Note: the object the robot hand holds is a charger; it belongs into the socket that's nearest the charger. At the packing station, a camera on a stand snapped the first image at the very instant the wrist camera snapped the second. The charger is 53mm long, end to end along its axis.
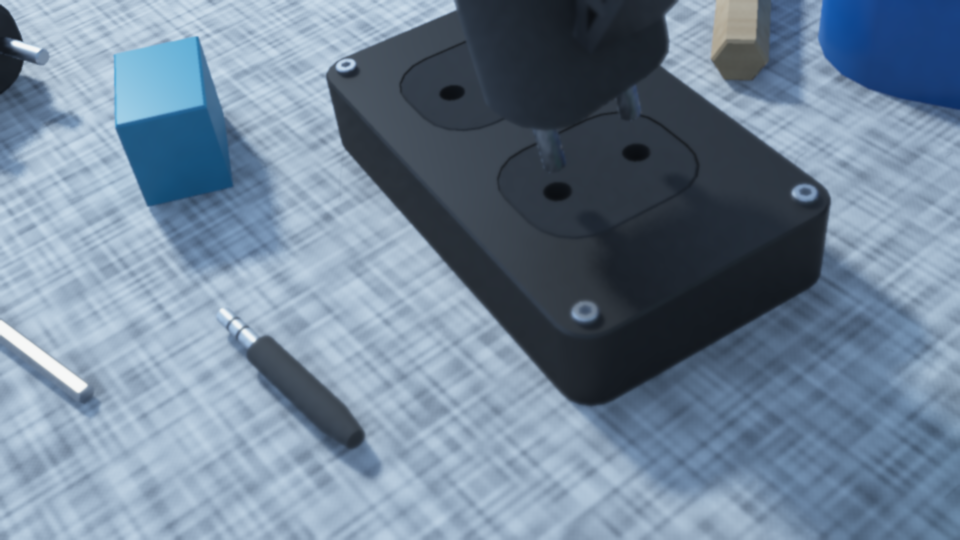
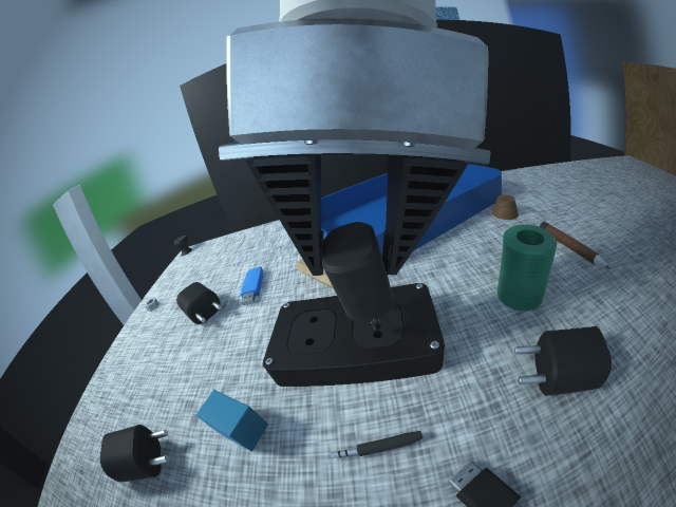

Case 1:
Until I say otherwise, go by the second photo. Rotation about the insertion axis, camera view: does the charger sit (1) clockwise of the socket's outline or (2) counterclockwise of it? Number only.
2
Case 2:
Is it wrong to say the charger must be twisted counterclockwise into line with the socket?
Yes
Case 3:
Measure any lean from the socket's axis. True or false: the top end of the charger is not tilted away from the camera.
True
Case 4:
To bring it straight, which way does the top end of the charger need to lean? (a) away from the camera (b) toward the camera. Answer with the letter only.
a
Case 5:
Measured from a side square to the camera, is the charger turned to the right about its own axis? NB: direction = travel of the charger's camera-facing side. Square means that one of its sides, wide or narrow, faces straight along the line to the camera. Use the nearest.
no
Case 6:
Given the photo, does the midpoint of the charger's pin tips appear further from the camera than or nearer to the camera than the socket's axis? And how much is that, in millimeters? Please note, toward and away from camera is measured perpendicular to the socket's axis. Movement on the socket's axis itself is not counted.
nearer, 0.5 mm
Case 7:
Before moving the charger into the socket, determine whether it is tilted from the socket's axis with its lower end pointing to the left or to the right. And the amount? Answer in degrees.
right, 6 degrees
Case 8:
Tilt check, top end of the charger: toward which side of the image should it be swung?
Right
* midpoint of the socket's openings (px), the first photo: (597, 171)
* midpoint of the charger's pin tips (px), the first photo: (593, 140)
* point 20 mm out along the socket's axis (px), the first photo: (593, 89)
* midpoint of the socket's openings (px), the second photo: (377, 322)
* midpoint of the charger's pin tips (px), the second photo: (375, 313)
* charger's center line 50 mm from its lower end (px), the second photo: (349, 247)
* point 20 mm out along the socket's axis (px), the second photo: (372, 297)
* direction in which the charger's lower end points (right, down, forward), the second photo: [0.32, 0.75, 0.58]
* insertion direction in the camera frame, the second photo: [0.24, 0.84, 0.50]
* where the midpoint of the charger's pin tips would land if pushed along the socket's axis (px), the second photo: (377, 323)
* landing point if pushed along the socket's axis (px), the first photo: (594, 172)
